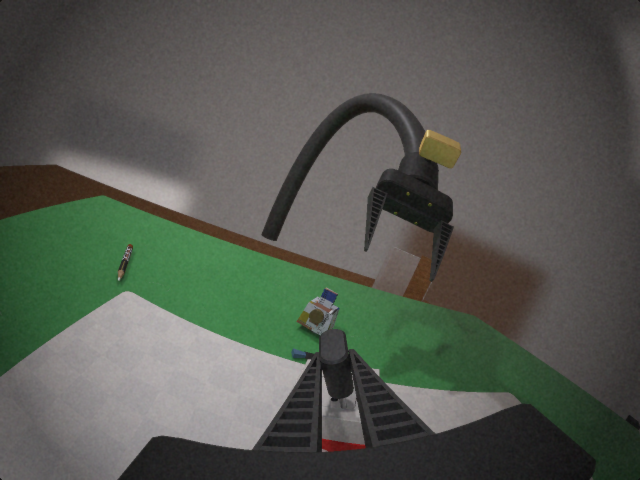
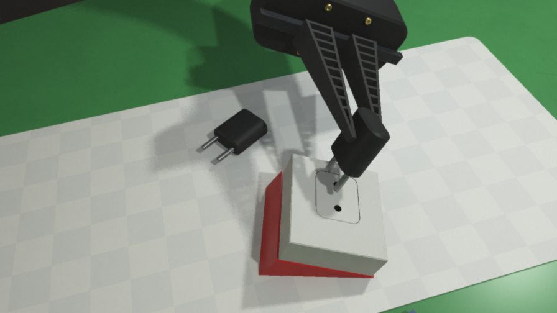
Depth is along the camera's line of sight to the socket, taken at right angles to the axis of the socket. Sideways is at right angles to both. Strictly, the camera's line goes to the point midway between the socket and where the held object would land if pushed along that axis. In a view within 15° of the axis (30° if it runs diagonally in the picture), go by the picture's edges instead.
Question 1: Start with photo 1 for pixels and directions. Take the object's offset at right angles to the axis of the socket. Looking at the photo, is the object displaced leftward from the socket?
No
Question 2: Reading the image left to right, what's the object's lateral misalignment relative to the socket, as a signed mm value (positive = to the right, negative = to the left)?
+5 mm
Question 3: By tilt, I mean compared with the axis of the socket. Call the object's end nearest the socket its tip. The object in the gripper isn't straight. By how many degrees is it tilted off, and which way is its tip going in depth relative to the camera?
14°, tip away from the camera
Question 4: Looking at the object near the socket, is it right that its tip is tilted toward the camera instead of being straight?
No
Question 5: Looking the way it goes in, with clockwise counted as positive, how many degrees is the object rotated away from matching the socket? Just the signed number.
-12
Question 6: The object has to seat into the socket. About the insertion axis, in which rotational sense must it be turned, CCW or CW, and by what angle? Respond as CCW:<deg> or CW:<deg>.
CW:12
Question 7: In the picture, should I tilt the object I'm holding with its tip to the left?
Yes
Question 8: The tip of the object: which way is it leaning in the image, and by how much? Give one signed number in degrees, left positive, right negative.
-12°
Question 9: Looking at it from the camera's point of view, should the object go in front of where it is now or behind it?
behind
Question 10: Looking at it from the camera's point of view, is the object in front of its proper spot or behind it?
front
